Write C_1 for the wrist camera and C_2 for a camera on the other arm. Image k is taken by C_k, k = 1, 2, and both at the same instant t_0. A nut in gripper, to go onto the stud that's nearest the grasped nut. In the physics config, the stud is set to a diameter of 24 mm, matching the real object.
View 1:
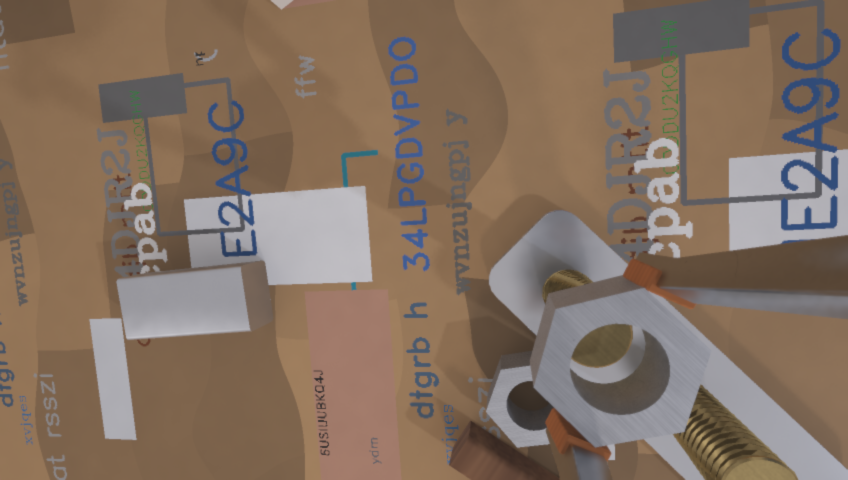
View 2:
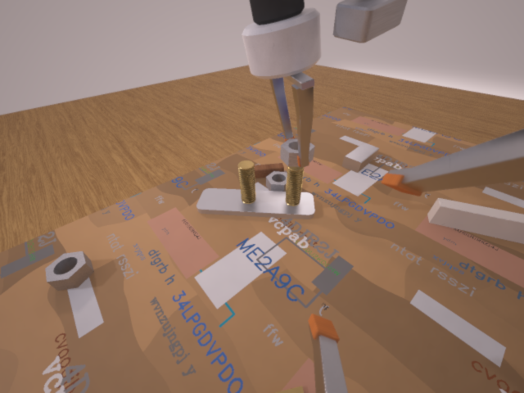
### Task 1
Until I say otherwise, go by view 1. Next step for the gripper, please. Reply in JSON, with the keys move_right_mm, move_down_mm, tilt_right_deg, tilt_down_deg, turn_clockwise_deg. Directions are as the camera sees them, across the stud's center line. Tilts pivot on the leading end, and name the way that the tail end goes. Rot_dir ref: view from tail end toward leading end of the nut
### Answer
{"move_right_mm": 0.0, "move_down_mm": 0.0, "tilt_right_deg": 0, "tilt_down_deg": 0, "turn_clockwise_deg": 0}
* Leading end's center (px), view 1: [602, 344]
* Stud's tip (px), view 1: [595, 334]
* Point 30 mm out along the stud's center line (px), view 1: [618, 368]
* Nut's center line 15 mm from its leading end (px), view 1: [614, 362]
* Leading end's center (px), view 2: [296, 159]
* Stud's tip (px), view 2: [295, 166]
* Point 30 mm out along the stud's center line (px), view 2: [297, 146]
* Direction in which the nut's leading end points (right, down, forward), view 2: [0.02, 0.75, 0.66]
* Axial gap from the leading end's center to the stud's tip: 11 mm
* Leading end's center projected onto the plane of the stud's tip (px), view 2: [295, 166]
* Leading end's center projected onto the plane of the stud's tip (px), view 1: [595, 334]
